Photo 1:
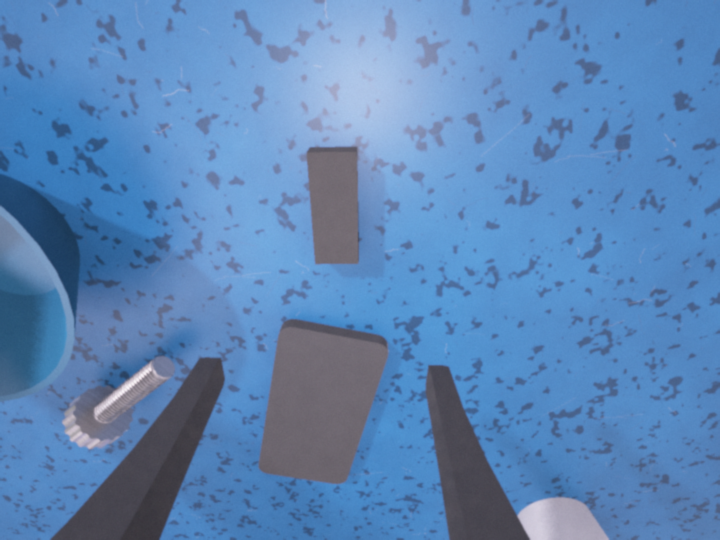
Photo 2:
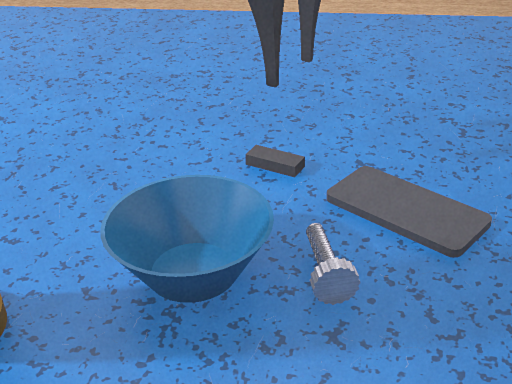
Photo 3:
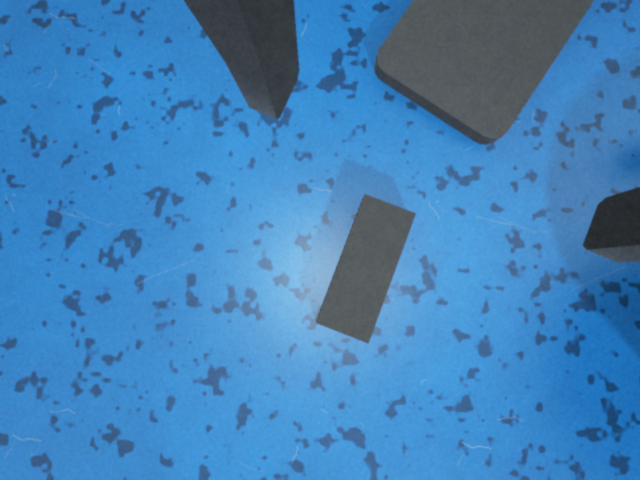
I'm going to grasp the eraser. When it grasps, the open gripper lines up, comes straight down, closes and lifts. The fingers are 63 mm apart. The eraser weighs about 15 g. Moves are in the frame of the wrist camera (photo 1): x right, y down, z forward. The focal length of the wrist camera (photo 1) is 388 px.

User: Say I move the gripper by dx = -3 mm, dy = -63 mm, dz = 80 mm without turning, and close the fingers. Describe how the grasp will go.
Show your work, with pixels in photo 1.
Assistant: Open fingertips: [272, 206] and [394, 210]
Their height above the table: 9 mm
Way in: clear.
The fingers overlap it by 4 mm from their tips.
Width at the pads: 23 mm
Once gripped, the pads press on it head-on.
Weight: about 15 g
Center of mass: [335, 207], 1 mm horizontally from the middle of where it's gripped
The pads can hold that.
Answer: It's held firmly, and lifts cleanly.
